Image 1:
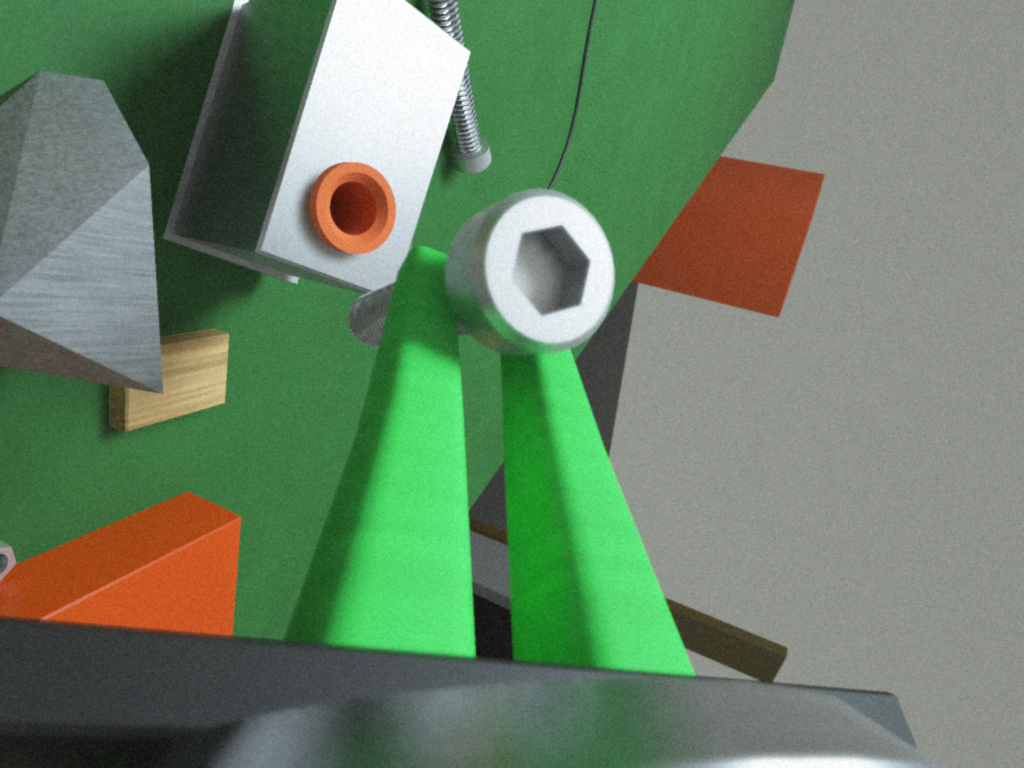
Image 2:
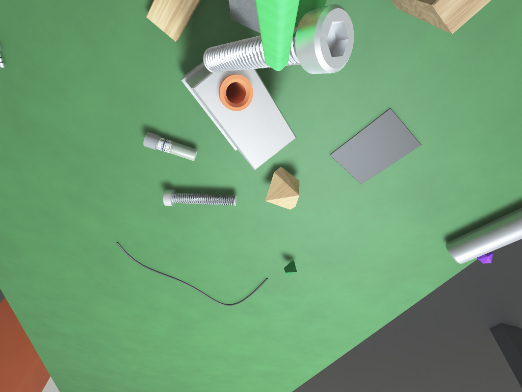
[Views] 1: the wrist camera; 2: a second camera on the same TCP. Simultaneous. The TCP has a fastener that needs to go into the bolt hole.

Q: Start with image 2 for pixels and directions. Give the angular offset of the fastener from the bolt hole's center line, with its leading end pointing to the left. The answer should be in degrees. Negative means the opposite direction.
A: +21
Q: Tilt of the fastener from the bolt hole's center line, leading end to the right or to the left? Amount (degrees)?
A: Left, 21°
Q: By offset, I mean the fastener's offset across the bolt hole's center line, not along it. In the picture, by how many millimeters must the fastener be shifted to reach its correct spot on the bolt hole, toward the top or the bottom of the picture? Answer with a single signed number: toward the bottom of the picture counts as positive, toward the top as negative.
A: +18 mm
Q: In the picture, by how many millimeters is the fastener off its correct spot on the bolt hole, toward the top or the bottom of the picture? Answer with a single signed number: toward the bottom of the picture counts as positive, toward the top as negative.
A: -18 mm
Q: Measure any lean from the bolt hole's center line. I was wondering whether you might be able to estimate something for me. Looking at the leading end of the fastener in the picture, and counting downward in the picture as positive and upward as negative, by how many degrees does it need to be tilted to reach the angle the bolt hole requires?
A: -4°
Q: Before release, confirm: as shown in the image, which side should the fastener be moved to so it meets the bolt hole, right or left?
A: Right
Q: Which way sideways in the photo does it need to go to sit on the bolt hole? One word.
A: right
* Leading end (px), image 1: [374, 320]
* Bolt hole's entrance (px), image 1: [358, 209]
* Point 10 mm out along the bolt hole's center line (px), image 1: [380, 210]
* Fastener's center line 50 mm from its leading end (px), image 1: [458, 296]
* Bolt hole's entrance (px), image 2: [236, 93]
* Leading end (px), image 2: [212, 60]
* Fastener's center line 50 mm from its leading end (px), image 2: [276, 49]
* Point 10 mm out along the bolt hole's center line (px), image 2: [240, 95]
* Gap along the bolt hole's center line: 17 mm
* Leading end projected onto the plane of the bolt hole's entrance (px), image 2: [208, 60]
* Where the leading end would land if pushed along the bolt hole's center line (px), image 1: [338, 309]
